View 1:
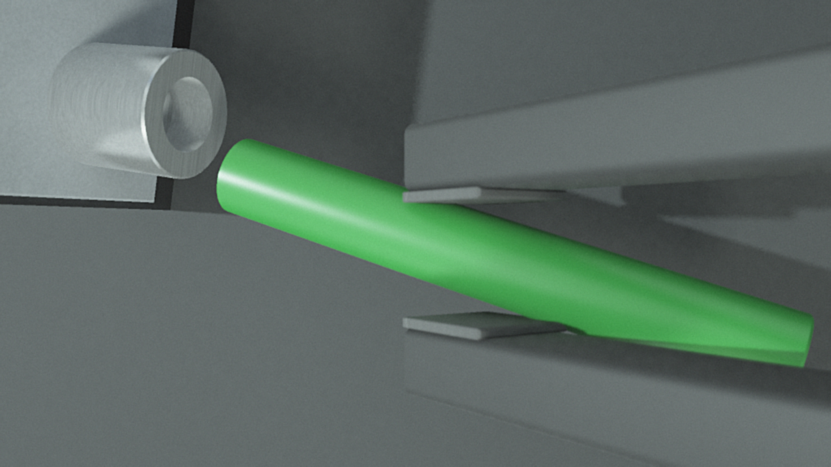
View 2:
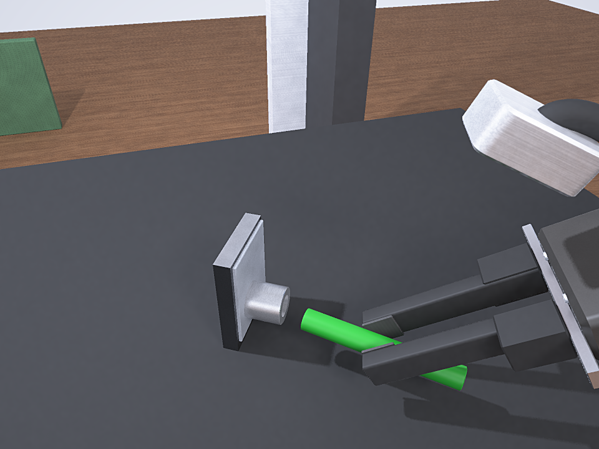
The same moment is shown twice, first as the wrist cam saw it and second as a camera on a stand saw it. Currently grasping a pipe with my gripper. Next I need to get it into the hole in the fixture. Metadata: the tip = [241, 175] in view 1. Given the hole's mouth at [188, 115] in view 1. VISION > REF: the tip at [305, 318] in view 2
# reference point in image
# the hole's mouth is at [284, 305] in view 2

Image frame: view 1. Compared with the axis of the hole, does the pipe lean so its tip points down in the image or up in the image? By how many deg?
Up, 8.9°

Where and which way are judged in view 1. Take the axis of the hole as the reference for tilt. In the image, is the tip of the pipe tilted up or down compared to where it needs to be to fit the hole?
up

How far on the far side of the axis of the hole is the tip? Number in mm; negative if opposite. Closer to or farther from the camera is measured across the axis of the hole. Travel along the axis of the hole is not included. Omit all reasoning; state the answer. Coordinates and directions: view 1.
-3.9

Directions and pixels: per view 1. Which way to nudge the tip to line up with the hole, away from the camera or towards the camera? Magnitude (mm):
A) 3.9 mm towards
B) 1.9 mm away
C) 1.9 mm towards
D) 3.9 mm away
D

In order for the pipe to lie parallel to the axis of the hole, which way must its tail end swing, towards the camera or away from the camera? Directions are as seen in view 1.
Towards

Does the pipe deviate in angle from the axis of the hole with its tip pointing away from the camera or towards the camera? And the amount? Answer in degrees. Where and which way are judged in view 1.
Towards, 2.2°
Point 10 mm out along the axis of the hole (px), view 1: [226, 119]
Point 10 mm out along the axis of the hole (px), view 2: [298, 308]
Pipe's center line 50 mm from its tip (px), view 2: [374, 344]
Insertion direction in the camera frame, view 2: [-0.96, -0.17, 0.21]
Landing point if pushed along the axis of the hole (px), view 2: [280, 313]
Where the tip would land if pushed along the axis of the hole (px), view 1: [171, 165]
